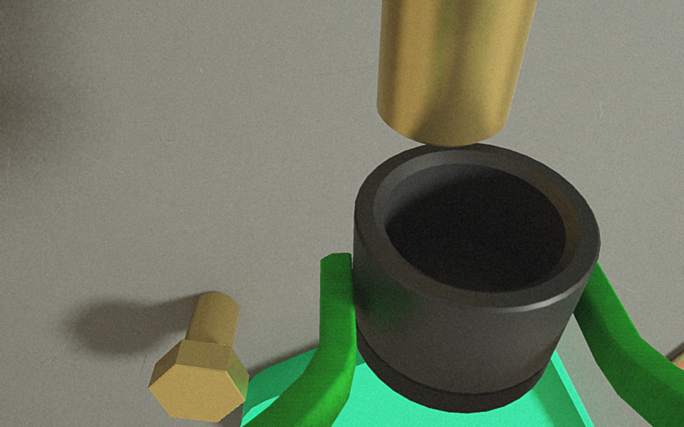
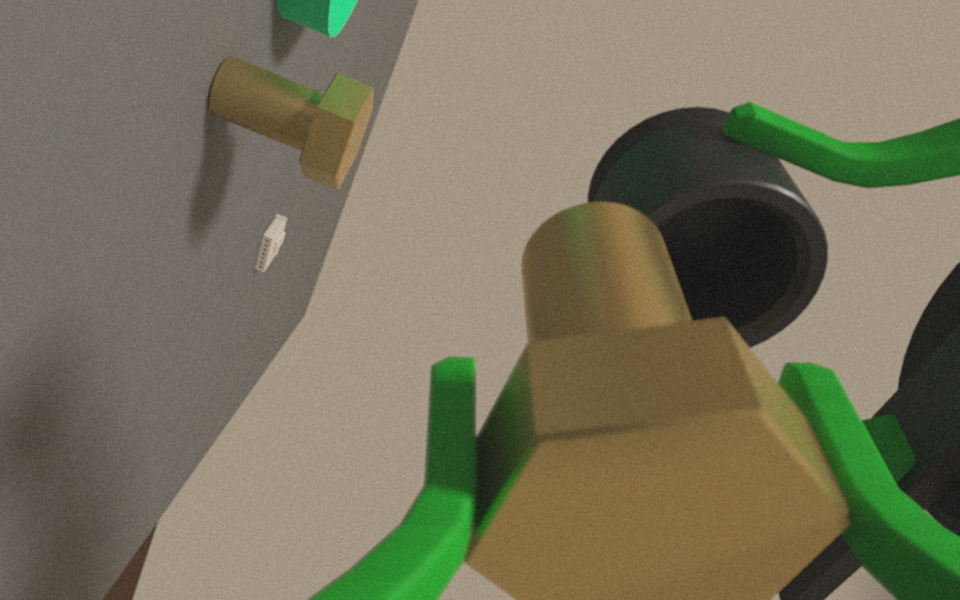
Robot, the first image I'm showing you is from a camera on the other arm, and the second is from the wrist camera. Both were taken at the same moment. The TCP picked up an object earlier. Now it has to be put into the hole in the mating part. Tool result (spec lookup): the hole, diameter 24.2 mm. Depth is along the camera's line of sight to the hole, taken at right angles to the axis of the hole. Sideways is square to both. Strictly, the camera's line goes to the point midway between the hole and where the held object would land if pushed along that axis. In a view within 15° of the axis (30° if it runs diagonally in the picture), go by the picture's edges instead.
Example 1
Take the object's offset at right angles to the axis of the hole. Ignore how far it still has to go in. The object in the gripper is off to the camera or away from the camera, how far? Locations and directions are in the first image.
Away from the camera, 18 mm.

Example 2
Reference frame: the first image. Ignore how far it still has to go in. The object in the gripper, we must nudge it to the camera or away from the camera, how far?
To the camera, 18 mm.

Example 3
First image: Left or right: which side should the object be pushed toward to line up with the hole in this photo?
right
